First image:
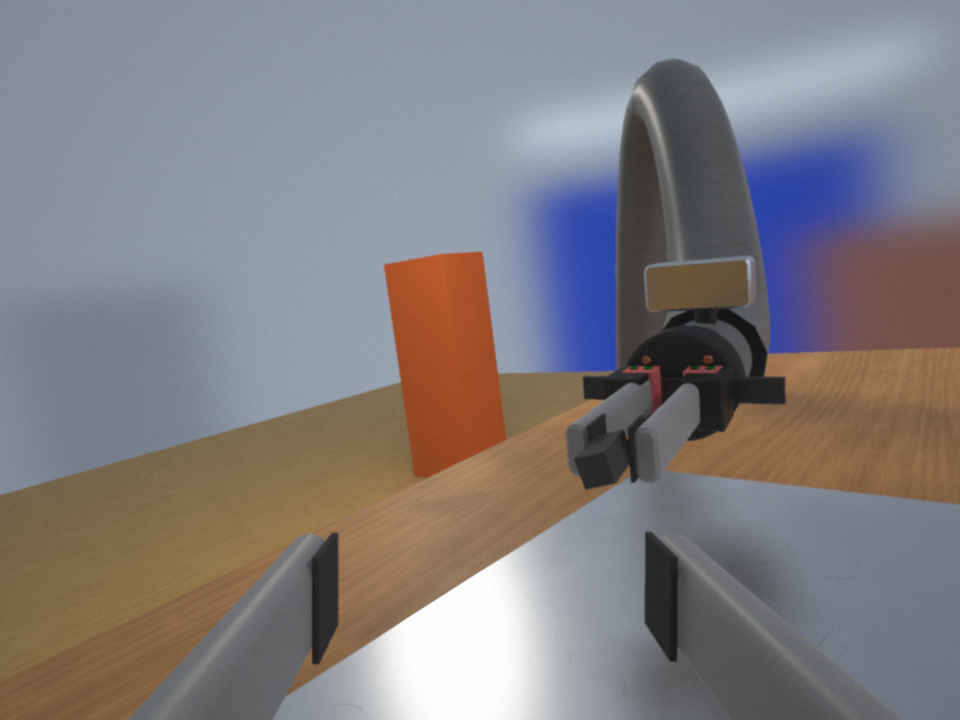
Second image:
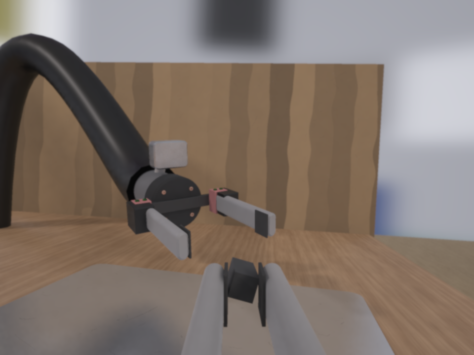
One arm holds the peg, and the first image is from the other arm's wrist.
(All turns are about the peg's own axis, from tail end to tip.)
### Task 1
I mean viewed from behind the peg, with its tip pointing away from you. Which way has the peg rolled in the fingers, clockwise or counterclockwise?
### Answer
Clockwise
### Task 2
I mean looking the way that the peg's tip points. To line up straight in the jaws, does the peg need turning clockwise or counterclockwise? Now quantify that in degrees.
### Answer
Counterclockwise, 17 degrees
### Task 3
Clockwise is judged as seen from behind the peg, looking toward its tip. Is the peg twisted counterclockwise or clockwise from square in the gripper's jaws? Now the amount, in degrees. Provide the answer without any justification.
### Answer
Clockwise, 17 degrees
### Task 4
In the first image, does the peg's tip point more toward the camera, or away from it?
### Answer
Toward
